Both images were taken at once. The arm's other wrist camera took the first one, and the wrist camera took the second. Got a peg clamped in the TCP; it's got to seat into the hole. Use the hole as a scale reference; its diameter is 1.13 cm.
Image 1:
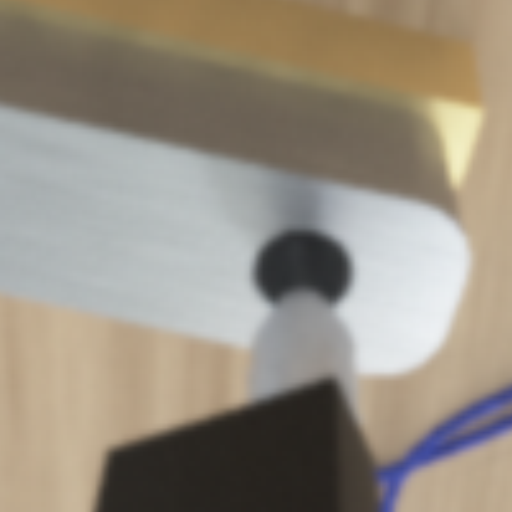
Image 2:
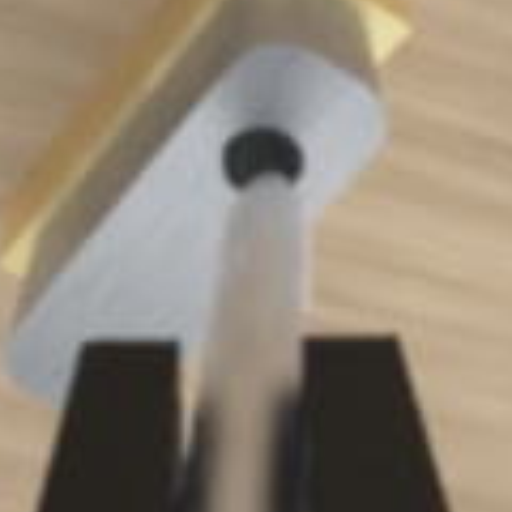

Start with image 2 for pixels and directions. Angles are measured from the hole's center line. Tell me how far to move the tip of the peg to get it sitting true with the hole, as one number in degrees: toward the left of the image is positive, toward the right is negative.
4°
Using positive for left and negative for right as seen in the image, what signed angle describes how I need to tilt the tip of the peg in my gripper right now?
4°
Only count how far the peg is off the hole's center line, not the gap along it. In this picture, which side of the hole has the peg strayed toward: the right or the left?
It has strayed toward the right.
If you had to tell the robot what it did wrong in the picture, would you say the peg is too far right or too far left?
I'd say it's too far right.
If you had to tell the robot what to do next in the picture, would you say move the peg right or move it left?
I'd say move it left.
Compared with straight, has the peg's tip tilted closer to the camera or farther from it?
Farther from the camera.
